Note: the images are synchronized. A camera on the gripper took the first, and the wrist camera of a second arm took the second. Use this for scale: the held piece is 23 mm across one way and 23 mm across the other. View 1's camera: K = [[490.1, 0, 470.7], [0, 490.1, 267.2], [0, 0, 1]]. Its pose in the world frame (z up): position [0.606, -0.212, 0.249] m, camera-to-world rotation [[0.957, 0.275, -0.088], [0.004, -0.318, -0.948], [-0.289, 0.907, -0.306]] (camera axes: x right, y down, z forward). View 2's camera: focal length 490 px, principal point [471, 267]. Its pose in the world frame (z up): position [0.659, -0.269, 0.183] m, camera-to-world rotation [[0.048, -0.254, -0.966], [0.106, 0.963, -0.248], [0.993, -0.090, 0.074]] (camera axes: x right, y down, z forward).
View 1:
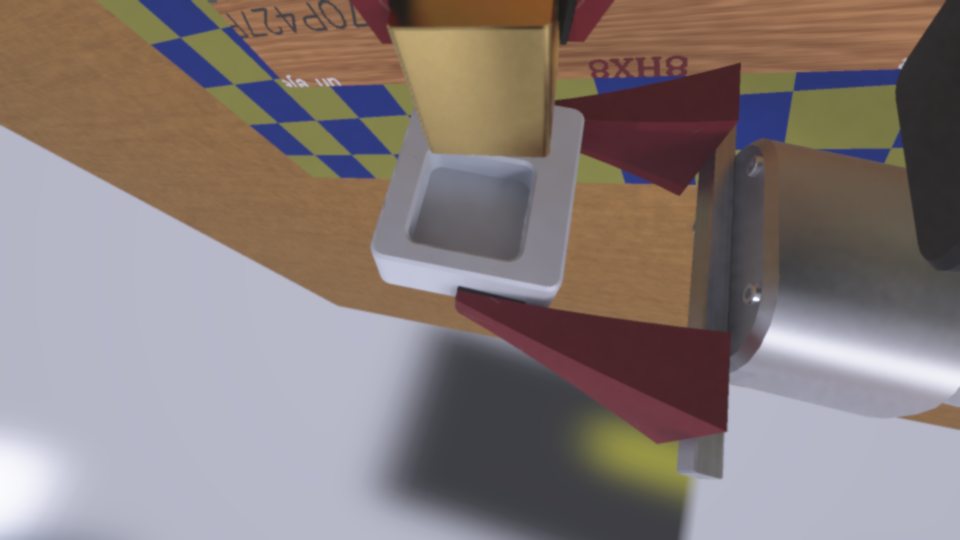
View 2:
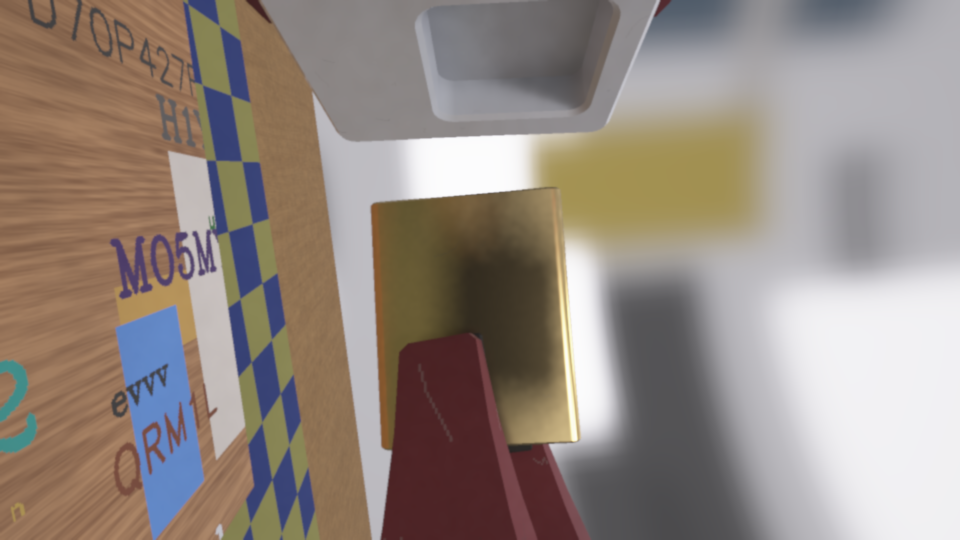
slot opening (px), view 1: [472, 200]
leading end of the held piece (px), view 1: [495, 107]
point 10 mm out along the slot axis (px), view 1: [474, 176]
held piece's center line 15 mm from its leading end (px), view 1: [487, 46]
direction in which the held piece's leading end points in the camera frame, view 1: [0.13, 0.39, 0.91]
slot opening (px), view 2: [513, 70]
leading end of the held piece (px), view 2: [471, 213]
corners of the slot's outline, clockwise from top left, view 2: [418, 12], [618, 1], [583, 113], [439, 119]
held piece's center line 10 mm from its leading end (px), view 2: [476, 284]
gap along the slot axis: 0.0245 m
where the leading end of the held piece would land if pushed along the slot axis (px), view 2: [468, 63]
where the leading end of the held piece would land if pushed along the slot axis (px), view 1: [487, 177]

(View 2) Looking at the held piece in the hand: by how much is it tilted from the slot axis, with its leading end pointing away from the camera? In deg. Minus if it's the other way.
-9

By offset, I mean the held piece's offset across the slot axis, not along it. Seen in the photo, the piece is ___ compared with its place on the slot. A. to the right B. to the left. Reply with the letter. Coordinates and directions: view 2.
B

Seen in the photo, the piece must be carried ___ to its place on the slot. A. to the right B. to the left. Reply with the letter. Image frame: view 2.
A

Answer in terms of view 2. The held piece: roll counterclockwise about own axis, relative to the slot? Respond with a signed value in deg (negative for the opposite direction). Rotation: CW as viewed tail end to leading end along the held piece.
3

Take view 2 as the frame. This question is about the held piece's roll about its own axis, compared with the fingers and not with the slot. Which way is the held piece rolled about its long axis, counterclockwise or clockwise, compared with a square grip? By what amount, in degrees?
7° clockwise

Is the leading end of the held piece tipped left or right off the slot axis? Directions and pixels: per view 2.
left

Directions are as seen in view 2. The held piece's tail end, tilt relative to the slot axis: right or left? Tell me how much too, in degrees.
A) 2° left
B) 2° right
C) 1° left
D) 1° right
B

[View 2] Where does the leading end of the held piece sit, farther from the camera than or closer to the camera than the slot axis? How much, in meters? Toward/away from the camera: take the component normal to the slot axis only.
0.0024 m closer

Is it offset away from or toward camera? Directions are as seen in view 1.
Away

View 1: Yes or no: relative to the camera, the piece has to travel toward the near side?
Yes

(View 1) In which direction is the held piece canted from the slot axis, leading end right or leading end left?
right

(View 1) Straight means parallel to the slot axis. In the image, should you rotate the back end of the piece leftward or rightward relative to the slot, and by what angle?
Rightward, 9°
